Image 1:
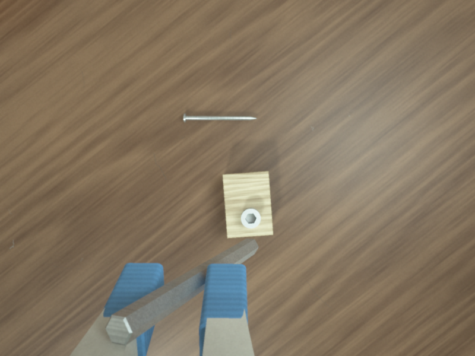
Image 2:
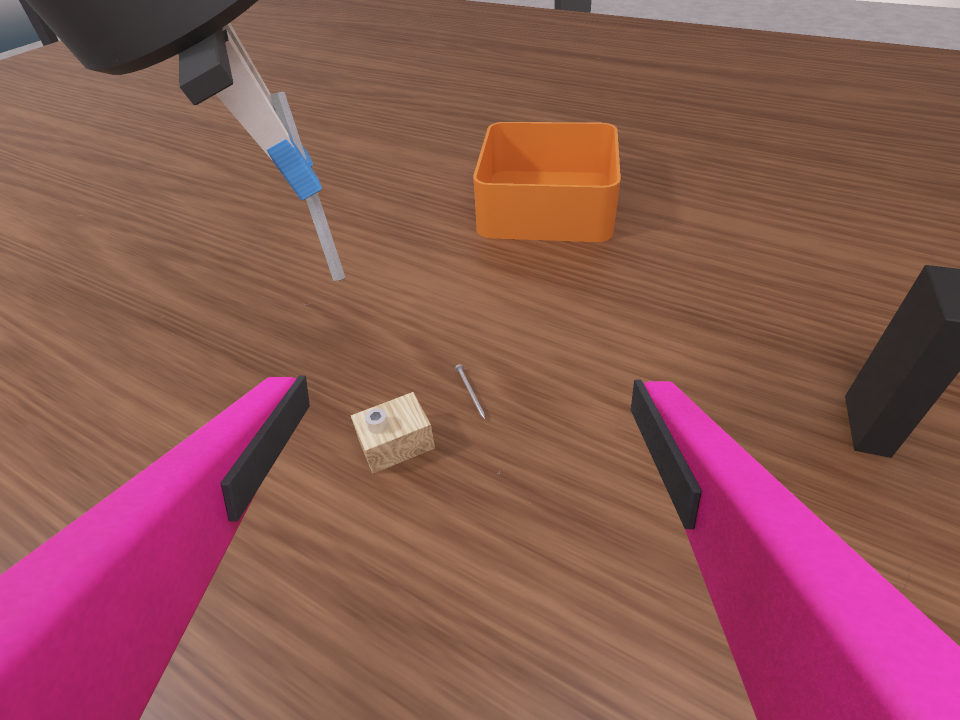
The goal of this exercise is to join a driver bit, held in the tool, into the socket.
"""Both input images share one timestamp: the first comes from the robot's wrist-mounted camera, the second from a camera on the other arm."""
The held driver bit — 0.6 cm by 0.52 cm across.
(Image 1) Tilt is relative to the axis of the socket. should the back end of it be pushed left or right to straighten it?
right
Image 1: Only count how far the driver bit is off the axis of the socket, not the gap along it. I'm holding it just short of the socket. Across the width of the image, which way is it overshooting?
To the left.
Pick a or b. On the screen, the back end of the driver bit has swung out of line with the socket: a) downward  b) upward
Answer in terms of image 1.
a
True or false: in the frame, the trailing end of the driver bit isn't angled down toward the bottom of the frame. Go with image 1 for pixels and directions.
False
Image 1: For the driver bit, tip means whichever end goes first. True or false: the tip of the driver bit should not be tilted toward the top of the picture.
True
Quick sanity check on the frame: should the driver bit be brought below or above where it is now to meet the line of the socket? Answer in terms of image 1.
Below
